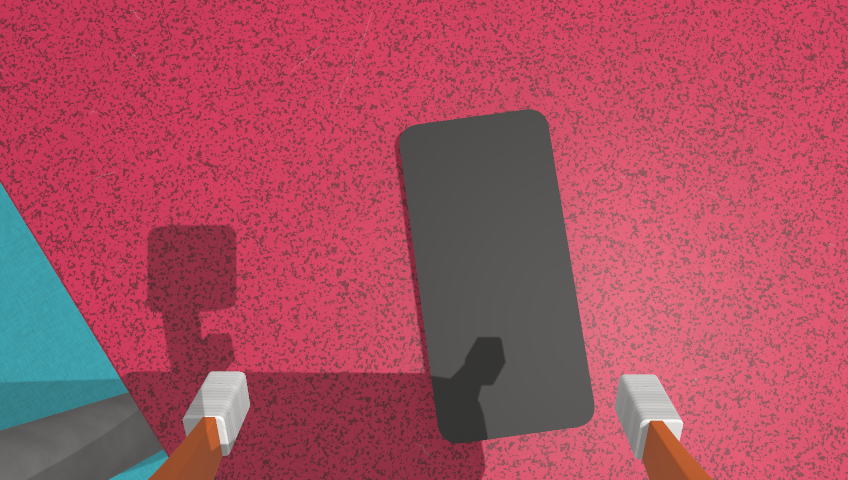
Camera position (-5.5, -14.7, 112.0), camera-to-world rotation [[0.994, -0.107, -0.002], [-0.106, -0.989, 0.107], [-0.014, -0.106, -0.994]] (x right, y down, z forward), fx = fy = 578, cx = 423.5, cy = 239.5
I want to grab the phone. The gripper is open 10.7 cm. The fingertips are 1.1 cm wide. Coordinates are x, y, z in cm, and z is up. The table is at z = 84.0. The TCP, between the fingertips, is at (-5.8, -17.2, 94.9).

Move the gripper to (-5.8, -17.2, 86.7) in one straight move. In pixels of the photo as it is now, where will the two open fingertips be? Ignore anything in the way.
(308, 360) and (555, 362)

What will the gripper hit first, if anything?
Nothing

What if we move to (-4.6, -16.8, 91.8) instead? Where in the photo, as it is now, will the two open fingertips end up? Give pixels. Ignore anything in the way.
(310, 360) and (622, 362)
